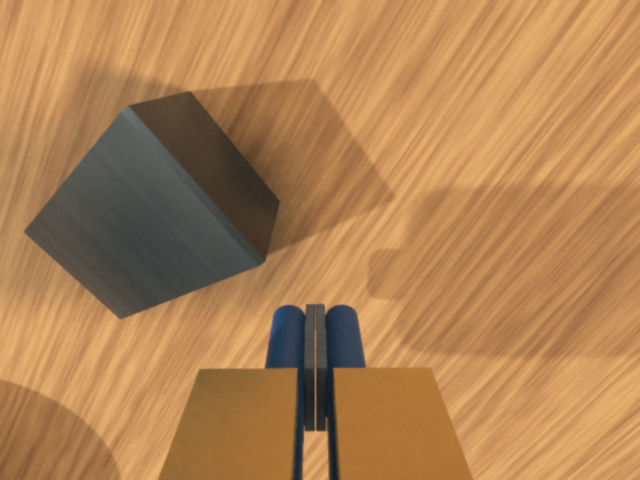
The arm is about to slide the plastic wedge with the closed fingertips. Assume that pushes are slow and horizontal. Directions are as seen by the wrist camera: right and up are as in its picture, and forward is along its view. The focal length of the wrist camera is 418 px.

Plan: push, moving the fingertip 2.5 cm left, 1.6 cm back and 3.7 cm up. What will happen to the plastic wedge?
It slides, and turns counterclockwise by about 35° (seen from above).

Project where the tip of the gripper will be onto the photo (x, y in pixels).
(208, 193)
